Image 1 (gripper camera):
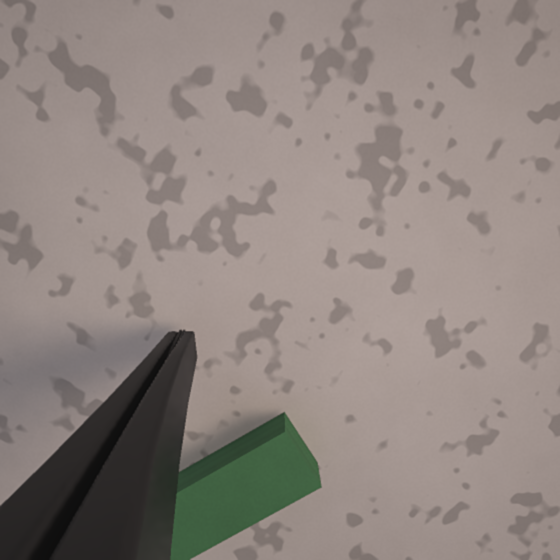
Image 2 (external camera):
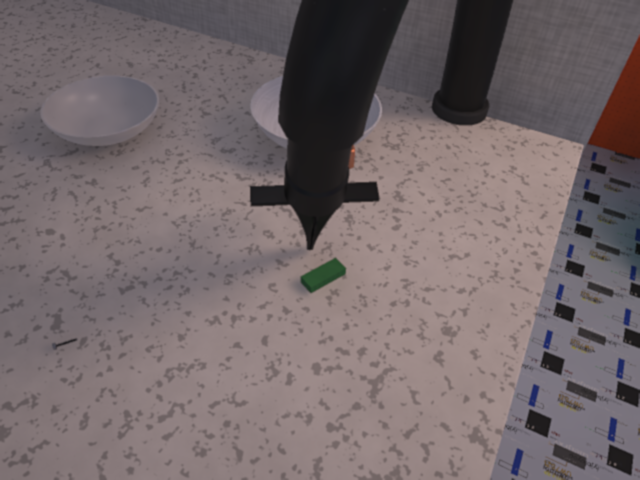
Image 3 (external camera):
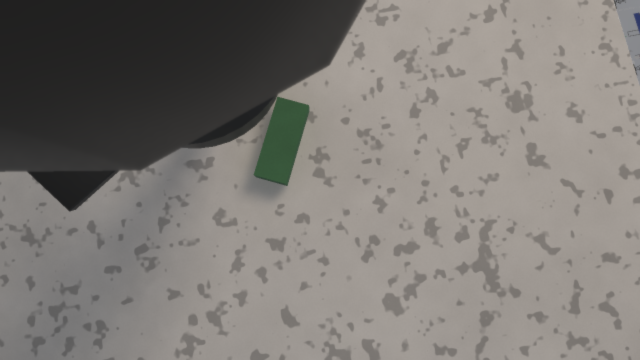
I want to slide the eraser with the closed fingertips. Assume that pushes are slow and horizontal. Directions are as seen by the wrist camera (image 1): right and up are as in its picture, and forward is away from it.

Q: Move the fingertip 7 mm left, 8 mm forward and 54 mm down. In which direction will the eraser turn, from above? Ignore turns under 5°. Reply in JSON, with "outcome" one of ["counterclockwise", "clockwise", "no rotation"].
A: {"outcome": "counterclockwise"}
